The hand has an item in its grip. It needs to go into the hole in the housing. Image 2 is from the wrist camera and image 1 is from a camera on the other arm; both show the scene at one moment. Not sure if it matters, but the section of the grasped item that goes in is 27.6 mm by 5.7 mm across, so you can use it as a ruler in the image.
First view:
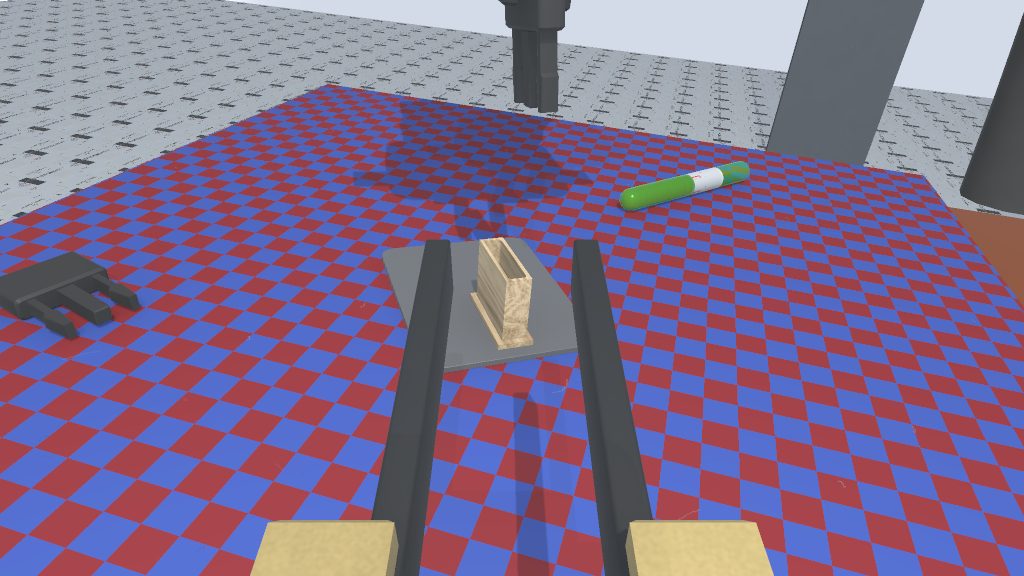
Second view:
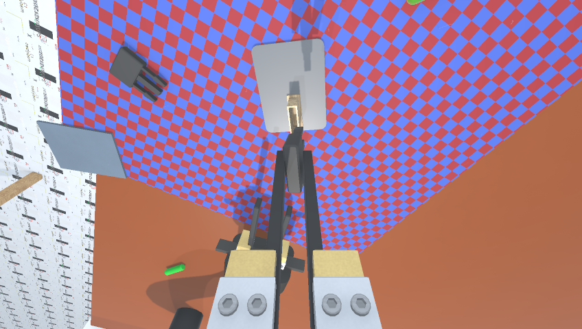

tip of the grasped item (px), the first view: [535, 106]
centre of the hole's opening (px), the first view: [504, 258]
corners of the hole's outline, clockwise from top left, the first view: [483, 240], [500, 239], [527, 277], [509, 279]
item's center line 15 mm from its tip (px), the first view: [534, 57]
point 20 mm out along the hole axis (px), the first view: [508, 206]
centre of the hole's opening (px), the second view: [293, 121]
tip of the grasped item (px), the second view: [300, 142]
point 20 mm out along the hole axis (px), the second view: [292, 131]
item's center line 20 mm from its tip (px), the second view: [297, 153]
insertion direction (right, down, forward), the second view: [0.05, -0.58, 0.81]
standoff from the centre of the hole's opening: 52 mm
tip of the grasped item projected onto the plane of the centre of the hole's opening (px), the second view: [302, 115]
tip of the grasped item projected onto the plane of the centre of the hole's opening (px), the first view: [522, 248]
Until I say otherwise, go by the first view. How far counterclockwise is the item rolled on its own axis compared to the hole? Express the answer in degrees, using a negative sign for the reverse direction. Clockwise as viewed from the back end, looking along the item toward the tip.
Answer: 0
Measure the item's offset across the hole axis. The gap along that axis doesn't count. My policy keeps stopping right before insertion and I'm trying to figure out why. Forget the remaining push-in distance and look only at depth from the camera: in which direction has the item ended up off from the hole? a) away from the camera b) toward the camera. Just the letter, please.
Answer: a
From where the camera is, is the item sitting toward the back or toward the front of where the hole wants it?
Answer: back
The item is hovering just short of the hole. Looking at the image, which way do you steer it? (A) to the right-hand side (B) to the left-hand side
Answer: B
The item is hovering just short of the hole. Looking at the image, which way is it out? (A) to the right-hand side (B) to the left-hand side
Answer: A
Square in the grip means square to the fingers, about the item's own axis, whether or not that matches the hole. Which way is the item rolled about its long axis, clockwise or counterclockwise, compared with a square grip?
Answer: counterclockwise
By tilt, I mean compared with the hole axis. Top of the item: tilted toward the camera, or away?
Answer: Away
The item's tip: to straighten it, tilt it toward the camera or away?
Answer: Away, by 6°.
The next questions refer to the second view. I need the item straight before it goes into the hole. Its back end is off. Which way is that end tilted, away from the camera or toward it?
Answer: Toward the camera.
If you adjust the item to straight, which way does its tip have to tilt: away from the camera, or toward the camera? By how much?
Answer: Toward the camera, 7 degrees
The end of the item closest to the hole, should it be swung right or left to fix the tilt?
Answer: It should be swung left.
